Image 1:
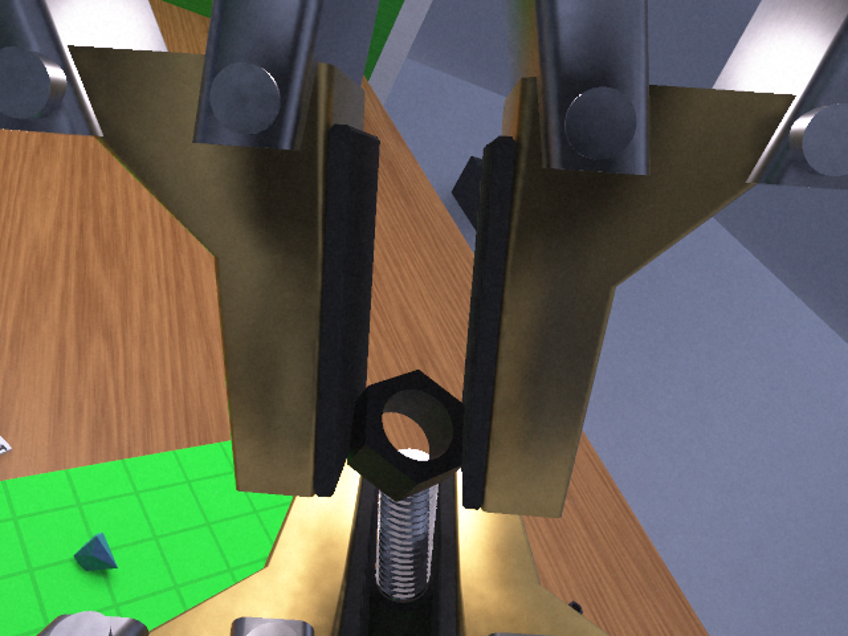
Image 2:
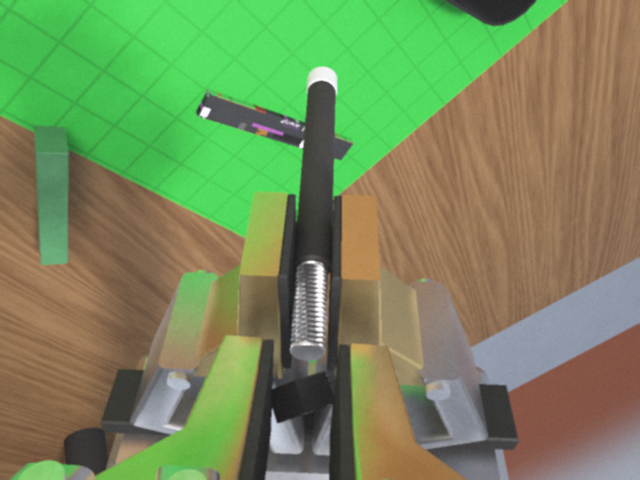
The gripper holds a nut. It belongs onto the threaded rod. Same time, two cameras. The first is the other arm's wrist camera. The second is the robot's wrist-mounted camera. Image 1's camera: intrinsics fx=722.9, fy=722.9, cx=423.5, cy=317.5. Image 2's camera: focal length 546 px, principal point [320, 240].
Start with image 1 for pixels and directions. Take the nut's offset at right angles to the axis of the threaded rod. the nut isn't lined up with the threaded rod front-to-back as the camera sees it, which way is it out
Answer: forward, toward the camera

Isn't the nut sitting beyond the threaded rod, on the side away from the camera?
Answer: No

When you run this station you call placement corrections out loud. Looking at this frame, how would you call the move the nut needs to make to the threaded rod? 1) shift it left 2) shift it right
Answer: 2

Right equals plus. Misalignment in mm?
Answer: -1.4 mm

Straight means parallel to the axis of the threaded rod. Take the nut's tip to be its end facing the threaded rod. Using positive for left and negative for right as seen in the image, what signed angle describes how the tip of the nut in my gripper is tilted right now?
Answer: 21°

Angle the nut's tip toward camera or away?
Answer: toward
